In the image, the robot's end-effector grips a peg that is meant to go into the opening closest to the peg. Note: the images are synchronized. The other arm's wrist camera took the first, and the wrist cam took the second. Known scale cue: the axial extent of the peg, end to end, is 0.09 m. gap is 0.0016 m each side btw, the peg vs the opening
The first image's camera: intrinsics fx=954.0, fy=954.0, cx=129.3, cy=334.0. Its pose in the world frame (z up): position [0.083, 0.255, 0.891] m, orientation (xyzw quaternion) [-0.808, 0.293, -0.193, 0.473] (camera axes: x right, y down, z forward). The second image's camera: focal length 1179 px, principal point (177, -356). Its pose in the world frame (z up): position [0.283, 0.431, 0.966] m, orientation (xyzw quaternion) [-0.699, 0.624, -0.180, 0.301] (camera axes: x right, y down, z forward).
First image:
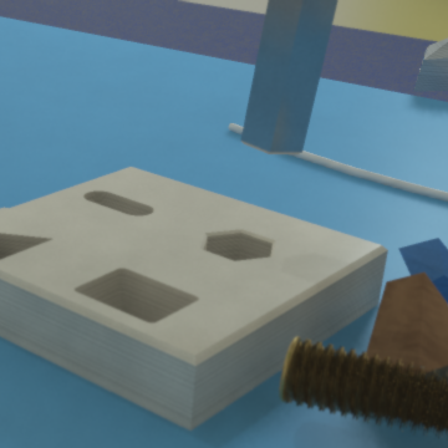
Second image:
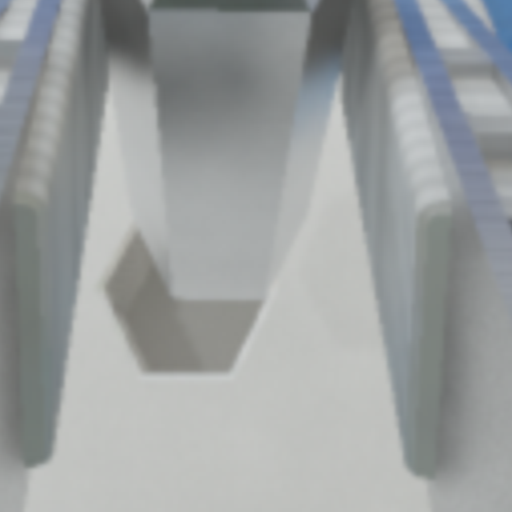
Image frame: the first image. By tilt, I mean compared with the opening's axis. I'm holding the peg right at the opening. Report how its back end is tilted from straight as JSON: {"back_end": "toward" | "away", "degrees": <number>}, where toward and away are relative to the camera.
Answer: {"back_end": "toward", "degrees": 2.5}
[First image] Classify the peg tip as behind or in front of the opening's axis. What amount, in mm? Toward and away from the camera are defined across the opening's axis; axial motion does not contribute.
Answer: 5 mm in front
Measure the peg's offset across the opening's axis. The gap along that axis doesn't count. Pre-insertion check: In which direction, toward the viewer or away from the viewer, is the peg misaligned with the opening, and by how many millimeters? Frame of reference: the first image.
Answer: Toward the viewer, 5 mm
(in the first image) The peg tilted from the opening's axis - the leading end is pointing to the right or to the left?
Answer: left
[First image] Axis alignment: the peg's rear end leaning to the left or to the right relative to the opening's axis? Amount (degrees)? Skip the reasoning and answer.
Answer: 5.6° right
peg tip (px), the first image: (271, 143)
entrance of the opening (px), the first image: (238, 244)
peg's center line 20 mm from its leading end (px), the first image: (284, 84)
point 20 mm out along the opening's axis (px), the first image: (243, 191)
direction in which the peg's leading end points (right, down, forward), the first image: [-0.13, 0.84, 0.53]
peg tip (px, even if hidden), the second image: (218, 217)
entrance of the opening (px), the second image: (186, 287)
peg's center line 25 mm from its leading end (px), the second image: (220, 155)
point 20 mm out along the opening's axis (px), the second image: (169, 255)
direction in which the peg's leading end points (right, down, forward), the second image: [0.02, 0.66, 0.75]
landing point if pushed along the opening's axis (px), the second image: (242, 284)
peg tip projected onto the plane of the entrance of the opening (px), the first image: (260, 251)
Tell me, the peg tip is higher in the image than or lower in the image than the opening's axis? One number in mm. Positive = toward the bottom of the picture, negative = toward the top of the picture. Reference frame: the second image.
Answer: 0
